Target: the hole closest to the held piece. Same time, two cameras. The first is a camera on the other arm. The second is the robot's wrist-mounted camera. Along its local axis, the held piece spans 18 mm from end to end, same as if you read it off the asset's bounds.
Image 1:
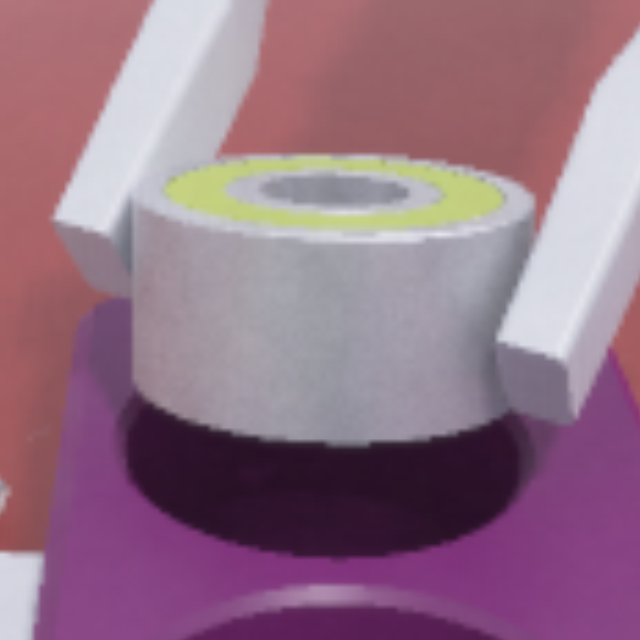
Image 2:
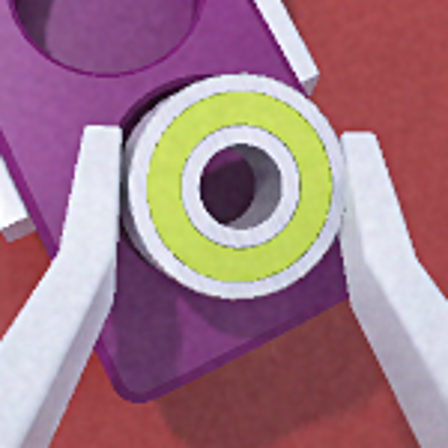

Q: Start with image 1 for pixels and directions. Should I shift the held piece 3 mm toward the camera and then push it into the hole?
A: Not yet. Tilt the held piece's tail end 10° toward the camera, pivoting on its leading end. Then make that move, and guide it straight in.
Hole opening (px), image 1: (324, 438)
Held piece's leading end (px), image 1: (329, 375)
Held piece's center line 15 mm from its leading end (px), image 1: (333, 218)
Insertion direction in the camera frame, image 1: [0.03, 0.88, 0.47]
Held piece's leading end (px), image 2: (218, 186)
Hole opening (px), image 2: (209, 177)
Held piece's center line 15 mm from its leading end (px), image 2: (237, 186)
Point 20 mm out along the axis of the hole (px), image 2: (224, 157)
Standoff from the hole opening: 5 mm
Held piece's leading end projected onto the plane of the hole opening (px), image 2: (214, 190)
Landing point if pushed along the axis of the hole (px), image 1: (326, 424)
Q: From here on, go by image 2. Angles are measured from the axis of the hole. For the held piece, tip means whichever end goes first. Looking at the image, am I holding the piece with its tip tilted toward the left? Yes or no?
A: Yes
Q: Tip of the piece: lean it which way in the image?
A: Right
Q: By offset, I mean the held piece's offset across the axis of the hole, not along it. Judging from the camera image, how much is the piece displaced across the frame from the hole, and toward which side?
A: 1 mm toward the right
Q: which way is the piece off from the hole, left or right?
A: right
